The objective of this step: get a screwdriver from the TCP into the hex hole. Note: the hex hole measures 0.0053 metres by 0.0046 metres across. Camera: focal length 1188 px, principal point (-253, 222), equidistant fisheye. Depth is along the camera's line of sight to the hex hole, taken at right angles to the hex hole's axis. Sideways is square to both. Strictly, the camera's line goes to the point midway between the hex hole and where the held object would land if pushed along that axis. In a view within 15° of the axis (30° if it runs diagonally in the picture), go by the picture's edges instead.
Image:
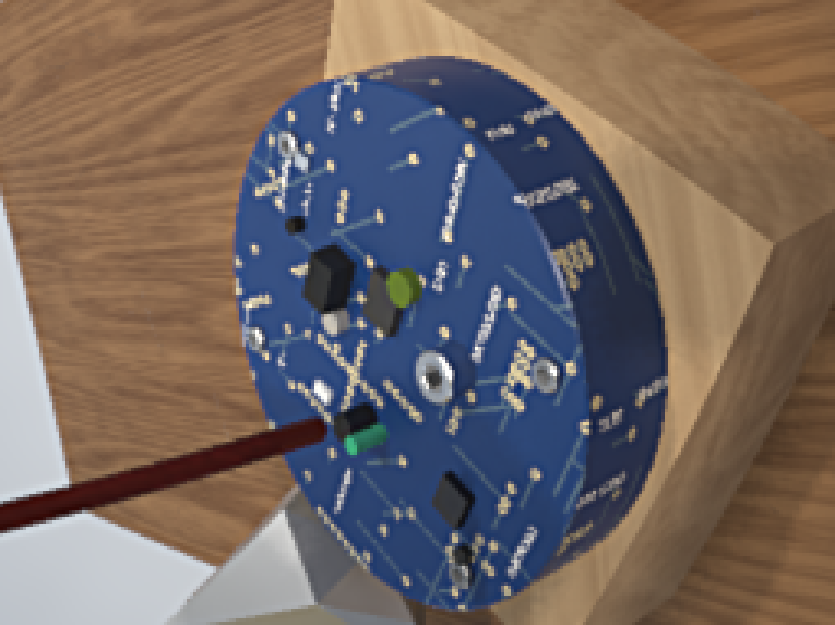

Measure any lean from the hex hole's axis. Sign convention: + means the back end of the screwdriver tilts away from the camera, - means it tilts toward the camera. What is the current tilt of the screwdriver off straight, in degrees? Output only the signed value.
-6
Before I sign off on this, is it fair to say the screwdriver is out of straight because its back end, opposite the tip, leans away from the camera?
No
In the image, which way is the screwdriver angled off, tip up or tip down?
Tip down
